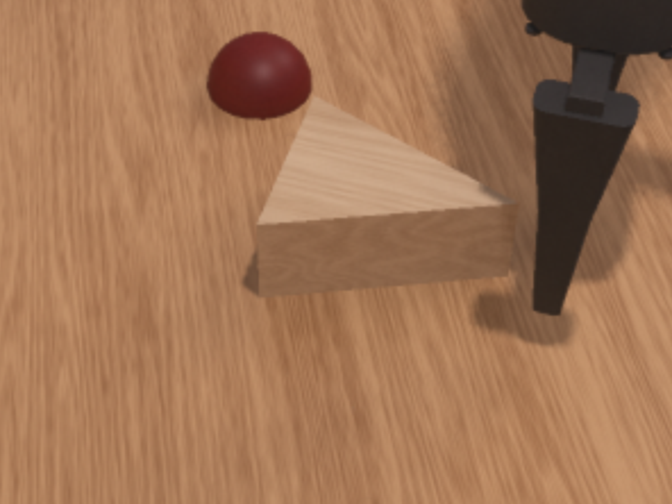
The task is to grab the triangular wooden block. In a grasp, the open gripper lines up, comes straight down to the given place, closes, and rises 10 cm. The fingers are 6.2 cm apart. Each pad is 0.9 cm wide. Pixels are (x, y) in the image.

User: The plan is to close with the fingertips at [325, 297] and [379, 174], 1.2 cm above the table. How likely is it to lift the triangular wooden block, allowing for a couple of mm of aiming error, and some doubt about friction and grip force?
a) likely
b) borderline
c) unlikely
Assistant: b
